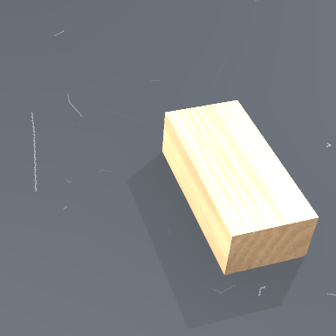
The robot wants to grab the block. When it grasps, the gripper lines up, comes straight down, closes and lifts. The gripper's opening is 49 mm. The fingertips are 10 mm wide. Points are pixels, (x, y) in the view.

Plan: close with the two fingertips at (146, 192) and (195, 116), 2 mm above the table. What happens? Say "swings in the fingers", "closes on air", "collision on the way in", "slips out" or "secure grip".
slips out
